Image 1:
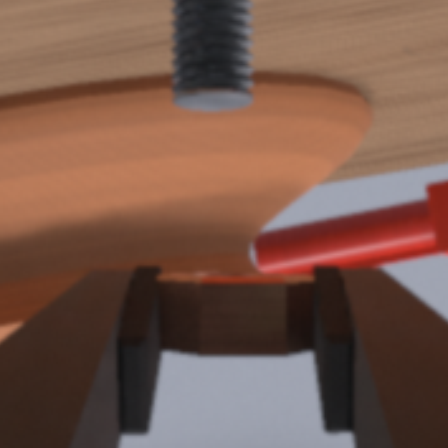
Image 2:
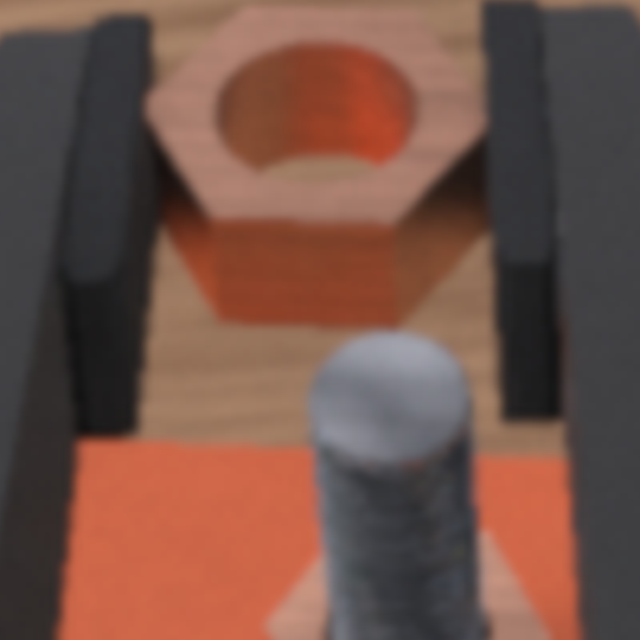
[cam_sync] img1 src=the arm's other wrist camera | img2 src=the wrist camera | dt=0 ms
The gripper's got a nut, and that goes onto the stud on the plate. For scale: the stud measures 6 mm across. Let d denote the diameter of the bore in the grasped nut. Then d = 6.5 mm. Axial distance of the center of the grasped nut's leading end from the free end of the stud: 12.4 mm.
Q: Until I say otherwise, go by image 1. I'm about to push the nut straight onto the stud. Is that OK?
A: No. Swing the nut's back end 7.3 degrees nearer to the camera, pivoting on its leading end. Move the nut 1.6 mm to the left and 1.9 mm further from the camera. Then push it straight on.

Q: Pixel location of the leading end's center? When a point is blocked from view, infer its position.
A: [237, 275]

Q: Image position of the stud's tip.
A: [212, 103]

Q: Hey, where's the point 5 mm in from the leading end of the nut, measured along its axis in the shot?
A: [236, 348]

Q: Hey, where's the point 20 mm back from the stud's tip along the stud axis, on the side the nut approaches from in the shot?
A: [214, 388]

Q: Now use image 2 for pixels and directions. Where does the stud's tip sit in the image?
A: [389, 395]

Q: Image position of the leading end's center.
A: [322, 225]

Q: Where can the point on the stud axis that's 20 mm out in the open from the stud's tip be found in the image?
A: [362, 25]

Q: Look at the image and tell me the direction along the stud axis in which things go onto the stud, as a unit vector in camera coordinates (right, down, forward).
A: [0.08, 0.62, 0.78]

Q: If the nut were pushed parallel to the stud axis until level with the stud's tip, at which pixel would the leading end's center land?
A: [342, 441]

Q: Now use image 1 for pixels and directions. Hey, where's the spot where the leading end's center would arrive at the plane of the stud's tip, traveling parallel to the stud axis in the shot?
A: [236, 97]

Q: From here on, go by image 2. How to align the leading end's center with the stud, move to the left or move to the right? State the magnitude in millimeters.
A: Right, 1.8 mm

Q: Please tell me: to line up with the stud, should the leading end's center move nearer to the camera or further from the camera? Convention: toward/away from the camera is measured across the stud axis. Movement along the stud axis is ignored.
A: Further

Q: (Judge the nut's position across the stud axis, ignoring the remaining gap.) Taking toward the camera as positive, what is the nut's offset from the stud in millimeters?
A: 1.8 mm

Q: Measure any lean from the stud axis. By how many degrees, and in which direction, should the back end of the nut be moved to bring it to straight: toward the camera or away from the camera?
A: 7.2°, toward the camera

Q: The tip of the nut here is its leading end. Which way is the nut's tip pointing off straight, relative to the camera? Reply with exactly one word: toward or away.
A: toward
